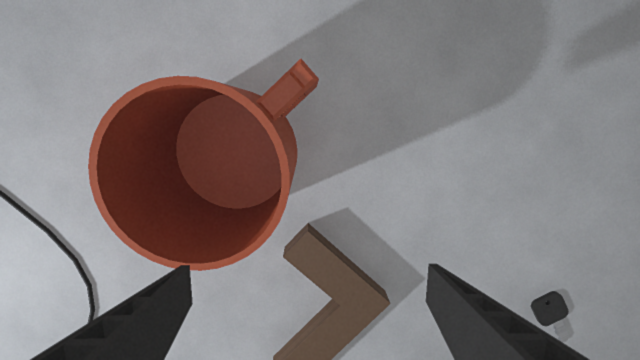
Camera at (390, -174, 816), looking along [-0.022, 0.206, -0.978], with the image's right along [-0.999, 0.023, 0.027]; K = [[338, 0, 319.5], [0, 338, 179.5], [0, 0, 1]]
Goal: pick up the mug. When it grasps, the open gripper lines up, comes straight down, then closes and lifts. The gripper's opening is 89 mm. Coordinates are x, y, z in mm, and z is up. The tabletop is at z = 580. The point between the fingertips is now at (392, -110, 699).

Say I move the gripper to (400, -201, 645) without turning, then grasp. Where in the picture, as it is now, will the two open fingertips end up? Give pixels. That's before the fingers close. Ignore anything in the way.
(193, 51) and (380, 53)

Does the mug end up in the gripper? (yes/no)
no
